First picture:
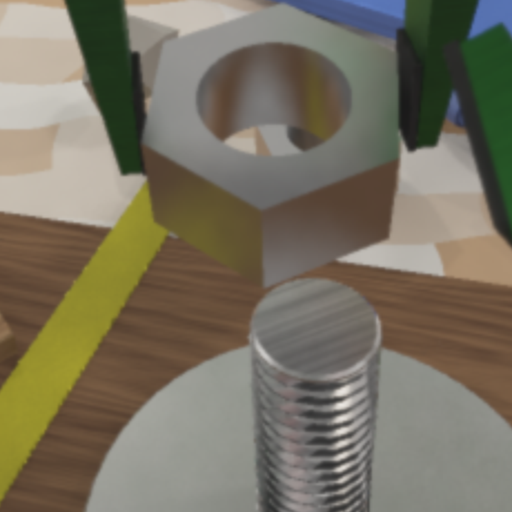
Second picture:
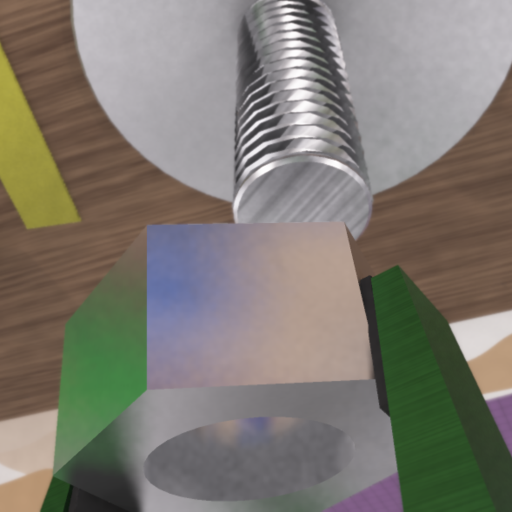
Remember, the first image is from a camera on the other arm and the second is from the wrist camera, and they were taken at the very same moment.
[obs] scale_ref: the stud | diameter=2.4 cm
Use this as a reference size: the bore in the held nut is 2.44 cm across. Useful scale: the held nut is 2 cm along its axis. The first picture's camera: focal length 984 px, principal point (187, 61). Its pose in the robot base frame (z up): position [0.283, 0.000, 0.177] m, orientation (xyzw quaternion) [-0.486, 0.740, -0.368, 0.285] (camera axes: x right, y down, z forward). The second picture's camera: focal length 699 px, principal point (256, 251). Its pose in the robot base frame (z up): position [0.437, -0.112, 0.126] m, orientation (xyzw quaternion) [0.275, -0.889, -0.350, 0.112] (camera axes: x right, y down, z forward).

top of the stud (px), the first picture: (315, 324)
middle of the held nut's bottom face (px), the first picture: (274, 177)
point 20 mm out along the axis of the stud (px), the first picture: (316, 243)
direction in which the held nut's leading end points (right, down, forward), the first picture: [0.07, 0.71, 0.70]
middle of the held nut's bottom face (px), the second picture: (236, 316)
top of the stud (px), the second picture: (302, 215)
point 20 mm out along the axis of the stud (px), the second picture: (310, 304)
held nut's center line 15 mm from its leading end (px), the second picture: (246, 420)
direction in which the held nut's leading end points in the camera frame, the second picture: [-0.10, -0.78, 0.62]
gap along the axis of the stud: 2.64 cm
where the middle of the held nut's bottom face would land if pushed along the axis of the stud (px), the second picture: (238, 193)
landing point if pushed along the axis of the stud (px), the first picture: (276, 284)

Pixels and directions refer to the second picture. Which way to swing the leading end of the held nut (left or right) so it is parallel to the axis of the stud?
right

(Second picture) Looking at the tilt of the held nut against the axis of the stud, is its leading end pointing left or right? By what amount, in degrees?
5° left

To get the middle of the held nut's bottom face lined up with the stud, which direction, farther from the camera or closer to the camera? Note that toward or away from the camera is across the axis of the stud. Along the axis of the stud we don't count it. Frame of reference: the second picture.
farther

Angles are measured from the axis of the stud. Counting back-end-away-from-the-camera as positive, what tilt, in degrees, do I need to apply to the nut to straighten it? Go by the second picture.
-9 degrees

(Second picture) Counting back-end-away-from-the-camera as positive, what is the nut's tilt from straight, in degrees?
9 degrees

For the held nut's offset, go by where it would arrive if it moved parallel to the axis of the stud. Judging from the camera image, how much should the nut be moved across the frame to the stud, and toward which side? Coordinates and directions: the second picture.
10.3 mm toward the right

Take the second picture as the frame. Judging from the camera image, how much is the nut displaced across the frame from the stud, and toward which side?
10.3 mm toward the left

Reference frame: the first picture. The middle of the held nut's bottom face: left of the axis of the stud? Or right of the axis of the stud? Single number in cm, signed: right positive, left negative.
-0.70

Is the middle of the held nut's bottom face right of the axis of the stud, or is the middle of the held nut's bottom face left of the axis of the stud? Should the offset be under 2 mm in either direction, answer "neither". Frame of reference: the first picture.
left
